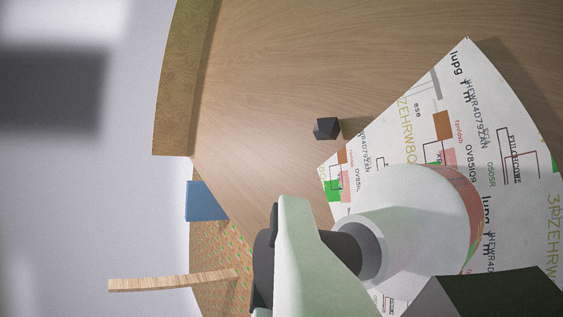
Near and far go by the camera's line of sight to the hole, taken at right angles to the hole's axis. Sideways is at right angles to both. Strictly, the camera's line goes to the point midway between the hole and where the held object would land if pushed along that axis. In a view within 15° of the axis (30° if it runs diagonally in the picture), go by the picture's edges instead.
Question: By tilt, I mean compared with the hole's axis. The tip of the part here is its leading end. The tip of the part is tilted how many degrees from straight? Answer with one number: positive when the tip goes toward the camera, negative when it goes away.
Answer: +4°
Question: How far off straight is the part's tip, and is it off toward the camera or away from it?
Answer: 4°, toward the camera
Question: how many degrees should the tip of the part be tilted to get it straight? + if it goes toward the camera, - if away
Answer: -4°
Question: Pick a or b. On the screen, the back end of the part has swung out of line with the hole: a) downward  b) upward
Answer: b
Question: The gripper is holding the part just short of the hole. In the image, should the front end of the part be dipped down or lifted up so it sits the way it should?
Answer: up
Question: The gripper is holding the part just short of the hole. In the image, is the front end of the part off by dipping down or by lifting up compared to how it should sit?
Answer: down
